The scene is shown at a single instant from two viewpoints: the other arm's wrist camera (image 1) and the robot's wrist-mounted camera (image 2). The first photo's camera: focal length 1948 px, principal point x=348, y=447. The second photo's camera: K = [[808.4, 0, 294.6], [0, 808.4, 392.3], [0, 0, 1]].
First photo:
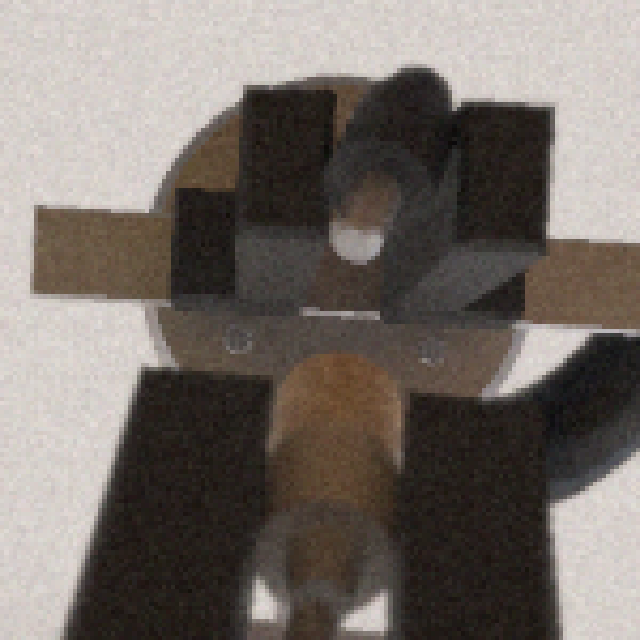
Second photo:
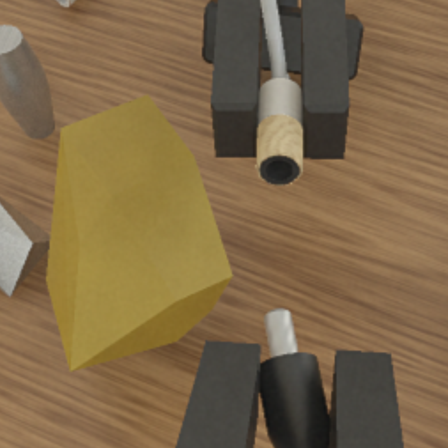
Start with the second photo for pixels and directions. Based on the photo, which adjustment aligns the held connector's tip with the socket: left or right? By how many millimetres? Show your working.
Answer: Tip at x=276, y=312, socket at x=279, y=170
Gap along the axis ≈ 40.7 mm
Pushed straight in, it lands at x=278, y=160
Its miss has a component of 0.7 px left
Scale that way ≈ 4.5 px/mm
Offset = 0.7 / 4.5 = 0.2 mm
=> 0.2 mm right
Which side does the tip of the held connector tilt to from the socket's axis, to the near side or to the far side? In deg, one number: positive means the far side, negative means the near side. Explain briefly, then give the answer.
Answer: If it were straight, the held connector would be seen about 55° from end-on
It's seen about 67° from end-on
Its tail end leans 67 - 55 = 12° to the far side, so its tip points to the near side
=> -12
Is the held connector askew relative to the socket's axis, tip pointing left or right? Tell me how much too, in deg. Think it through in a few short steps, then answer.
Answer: Tip at x=276, y=312
20 mm back along its center line: x=295, y=408
If it were straight, that would be at x=275, y=402
The difference has a component of 20.4 px right
At about 5.36 px/mm, that's 20.4 / 5.36 = 3.8 mm
Its tail end leans asin(3.8 / 20) = 11° that way, so its tip points left
=> 11° left
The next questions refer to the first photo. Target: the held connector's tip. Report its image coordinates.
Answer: x=353, y=244
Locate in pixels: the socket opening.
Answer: x=339, y=405
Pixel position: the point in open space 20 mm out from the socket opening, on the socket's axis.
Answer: x=348, y=303
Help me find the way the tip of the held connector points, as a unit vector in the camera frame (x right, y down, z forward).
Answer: [-0.24, 0.63, -0.74]
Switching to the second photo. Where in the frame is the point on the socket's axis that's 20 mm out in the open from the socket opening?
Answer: x=278, y=240
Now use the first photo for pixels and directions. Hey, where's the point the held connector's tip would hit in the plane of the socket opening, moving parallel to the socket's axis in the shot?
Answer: x=334, y=436
